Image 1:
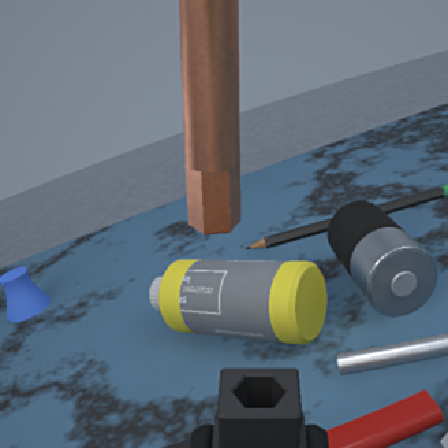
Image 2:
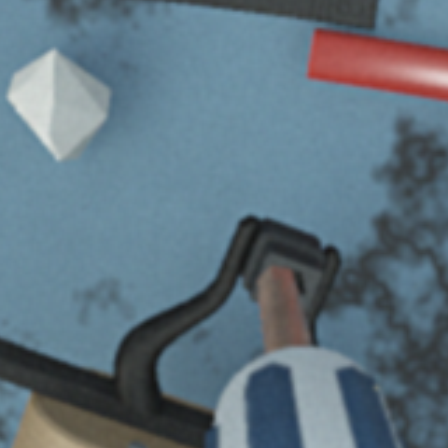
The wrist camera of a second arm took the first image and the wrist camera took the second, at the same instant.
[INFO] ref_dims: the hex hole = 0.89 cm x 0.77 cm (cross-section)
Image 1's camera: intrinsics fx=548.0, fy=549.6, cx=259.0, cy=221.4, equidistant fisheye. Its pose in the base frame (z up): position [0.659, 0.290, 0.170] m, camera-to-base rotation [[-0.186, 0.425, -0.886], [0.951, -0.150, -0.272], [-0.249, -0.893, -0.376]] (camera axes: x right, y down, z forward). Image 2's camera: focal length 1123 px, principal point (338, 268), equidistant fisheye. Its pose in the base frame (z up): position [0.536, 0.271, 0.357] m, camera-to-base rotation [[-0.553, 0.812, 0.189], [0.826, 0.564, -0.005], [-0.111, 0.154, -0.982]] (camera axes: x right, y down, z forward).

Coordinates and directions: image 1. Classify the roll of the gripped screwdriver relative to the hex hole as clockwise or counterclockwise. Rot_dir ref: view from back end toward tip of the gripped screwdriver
counterclockwise

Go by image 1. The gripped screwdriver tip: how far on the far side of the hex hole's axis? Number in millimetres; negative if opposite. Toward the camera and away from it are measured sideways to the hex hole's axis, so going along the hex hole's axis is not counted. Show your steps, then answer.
Image 1: tip at (215, 225), hex hole at (259, 390)
Image 2: tip at (277, 283), hex hole at (286, 286)
Let g be the gap along the axis, d the offset away from image 1's camera, and s the offset to the right in image 1
s ≈ -6.3 mm
In image 1 it looks 24.4 mm out along the axis: 0.73 g + 0.68 d + 0.03 s = 24.4
In image 2 it looks -1.0 mm out along the axis: 0.31 g - 0.82 d + 0.47 s = -1.0
Solving: g = 26.6 mm, d = 7.6 mm
=> 7.6

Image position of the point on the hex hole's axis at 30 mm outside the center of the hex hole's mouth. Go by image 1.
(259, 226)

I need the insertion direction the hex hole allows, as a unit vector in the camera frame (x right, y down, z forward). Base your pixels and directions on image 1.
[0.00, 0.90, 0.43]

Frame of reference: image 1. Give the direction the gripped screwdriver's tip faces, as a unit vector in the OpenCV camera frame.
[0.00, 0.90, 0.43]

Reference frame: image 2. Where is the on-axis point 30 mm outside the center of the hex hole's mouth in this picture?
(295, 332)

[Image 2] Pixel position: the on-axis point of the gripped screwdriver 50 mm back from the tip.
(293, 380)

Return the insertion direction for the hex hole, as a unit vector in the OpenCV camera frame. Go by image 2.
[-0.10, -0.29, 0.95]

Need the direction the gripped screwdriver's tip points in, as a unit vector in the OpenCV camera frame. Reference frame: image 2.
[-0.10, -0.29, 0.95]

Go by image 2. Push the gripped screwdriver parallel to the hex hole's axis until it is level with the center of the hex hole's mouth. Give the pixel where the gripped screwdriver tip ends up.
(271, 246)

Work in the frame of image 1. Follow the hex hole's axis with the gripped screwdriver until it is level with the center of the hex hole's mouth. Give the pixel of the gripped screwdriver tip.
(221, 361)

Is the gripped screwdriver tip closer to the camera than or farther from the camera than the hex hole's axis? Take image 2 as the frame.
closer

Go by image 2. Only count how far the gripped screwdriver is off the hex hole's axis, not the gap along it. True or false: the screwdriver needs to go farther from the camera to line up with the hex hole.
True
